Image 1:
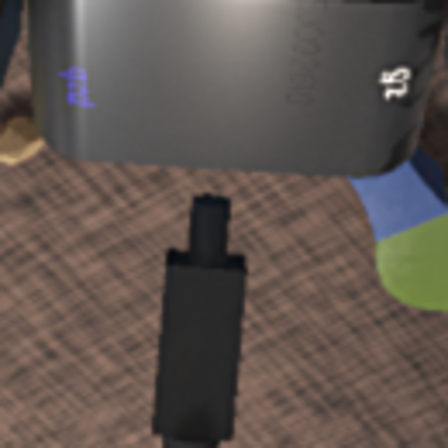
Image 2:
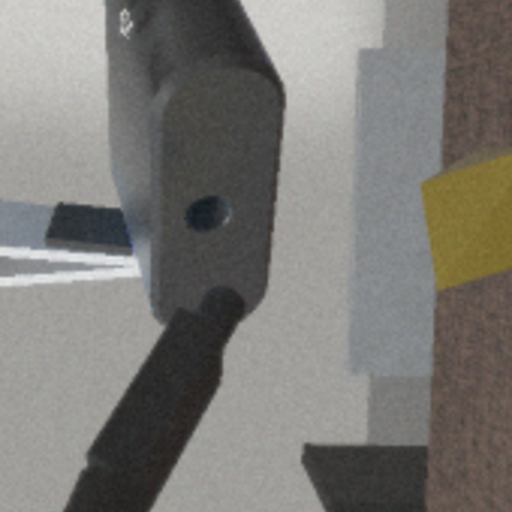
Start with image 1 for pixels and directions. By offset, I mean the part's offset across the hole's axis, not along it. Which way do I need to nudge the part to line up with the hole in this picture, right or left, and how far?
Right, 1 mm

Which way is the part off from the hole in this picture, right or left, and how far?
Left, 1 mm

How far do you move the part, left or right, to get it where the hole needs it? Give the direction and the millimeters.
1 mm right

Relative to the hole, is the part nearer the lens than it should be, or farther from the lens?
Nearer

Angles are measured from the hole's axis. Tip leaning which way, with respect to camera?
Away from the camera.

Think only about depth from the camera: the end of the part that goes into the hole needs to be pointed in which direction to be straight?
Toward the camera
